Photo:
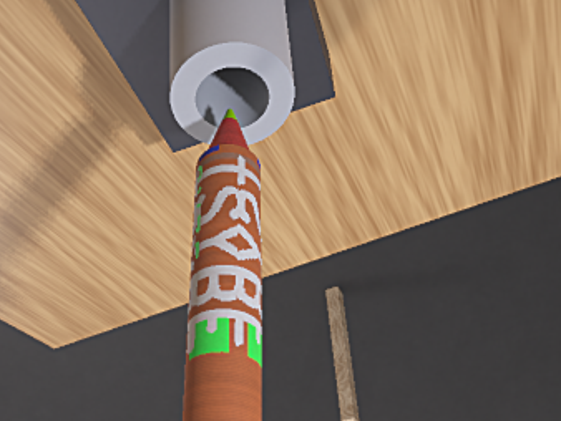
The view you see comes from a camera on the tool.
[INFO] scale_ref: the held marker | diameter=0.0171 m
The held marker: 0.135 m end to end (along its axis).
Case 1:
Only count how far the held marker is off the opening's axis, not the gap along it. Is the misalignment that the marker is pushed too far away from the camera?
Yes
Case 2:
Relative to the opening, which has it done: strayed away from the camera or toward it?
away
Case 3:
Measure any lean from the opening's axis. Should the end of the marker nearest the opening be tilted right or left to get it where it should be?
left
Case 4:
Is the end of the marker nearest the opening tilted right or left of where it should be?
right
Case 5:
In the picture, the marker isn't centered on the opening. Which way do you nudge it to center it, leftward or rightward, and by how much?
Rightward, 0.9 mm
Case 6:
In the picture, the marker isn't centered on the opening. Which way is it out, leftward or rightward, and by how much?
Leftward, 0.9 mm
